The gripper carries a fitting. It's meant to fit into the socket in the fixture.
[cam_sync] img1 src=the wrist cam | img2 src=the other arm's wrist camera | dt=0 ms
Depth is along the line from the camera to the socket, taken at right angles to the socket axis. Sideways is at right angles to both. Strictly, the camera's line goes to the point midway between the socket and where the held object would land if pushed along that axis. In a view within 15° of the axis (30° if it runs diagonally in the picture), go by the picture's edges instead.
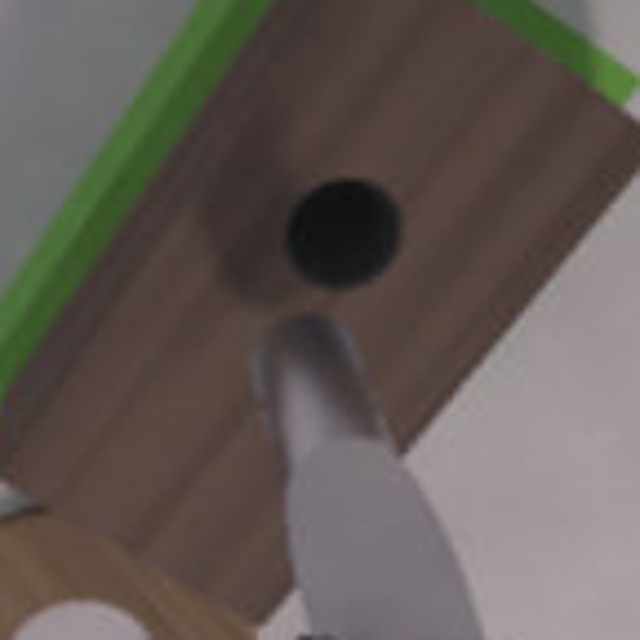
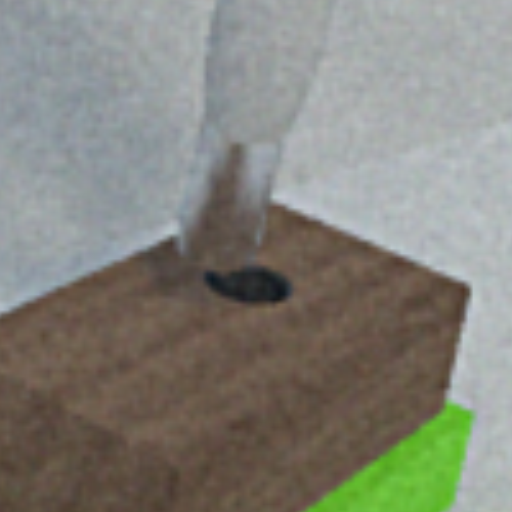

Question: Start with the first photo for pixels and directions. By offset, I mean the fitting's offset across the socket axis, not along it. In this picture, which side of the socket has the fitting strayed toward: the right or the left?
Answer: It has strayed toward the left.
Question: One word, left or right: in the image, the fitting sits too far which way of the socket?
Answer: left
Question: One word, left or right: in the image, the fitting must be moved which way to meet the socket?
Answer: right
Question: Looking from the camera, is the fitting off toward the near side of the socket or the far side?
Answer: Far side
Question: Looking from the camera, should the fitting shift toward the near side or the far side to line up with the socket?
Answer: Near side
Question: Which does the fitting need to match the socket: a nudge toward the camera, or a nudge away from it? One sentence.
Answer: It needs a nudge toward the camera.
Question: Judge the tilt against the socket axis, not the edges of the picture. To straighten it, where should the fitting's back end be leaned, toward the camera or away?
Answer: It should be leaned toward the camera.
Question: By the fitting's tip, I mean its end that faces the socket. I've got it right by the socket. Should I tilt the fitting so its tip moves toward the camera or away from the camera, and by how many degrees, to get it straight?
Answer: Tip away from the camera, 13°
